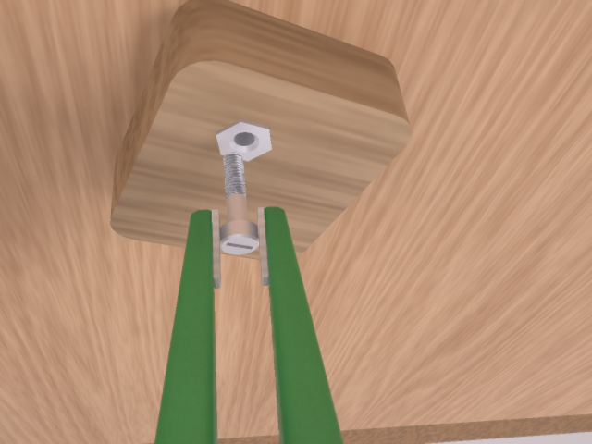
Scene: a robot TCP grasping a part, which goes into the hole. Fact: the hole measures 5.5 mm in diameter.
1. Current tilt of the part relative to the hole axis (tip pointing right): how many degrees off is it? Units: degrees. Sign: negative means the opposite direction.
-0.9
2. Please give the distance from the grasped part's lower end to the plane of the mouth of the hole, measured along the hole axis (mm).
5.4 mm
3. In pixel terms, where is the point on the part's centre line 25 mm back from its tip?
[239, 244]
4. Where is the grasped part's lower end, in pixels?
[233, 157]
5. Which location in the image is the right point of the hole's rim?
[255, 141]
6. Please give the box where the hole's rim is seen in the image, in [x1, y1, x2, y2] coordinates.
[233, 135, 255, 149]
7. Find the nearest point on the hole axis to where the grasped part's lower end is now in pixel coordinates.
[245, 158]
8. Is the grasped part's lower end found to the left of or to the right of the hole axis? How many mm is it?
left, 3.2 mm
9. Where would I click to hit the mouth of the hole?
[244, 142]
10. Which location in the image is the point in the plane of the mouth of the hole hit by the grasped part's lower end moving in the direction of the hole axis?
[232, 141]
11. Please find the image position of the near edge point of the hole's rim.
[244, 135]
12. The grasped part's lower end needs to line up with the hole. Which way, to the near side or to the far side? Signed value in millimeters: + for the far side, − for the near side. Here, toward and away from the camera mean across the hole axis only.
0.7
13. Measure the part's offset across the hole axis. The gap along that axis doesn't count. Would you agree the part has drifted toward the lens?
Yes
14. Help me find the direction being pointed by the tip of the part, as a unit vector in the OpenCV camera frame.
[-0.11, -0.86, 0.51]
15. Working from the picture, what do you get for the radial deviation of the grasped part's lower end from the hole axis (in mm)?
3.3 mm
